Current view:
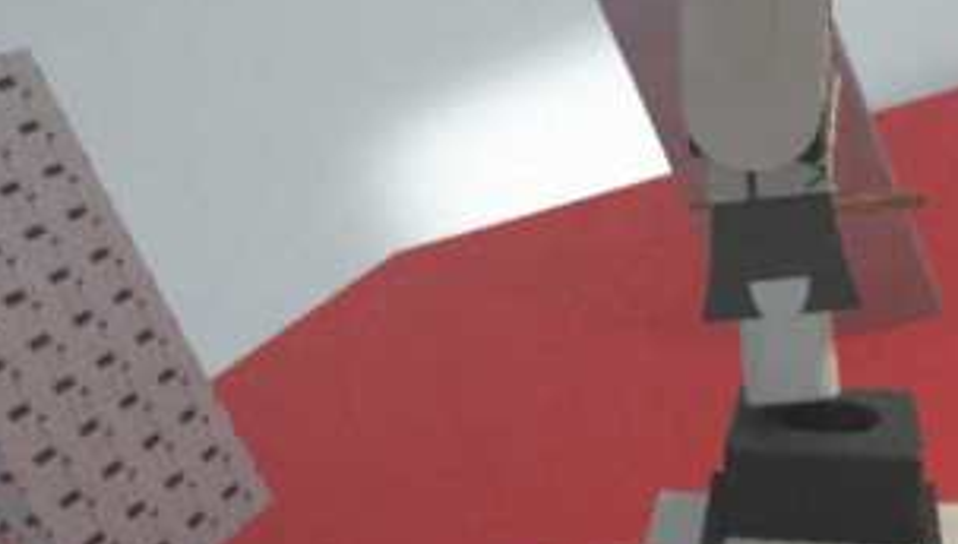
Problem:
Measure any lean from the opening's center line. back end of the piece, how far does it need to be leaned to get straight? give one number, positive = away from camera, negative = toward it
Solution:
-19°
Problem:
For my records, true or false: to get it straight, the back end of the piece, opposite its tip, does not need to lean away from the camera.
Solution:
True
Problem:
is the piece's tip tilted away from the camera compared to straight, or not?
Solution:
no
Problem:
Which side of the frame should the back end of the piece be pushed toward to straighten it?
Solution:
Right
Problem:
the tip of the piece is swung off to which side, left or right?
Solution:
right
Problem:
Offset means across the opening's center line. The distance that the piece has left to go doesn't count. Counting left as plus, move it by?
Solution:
-3 mm
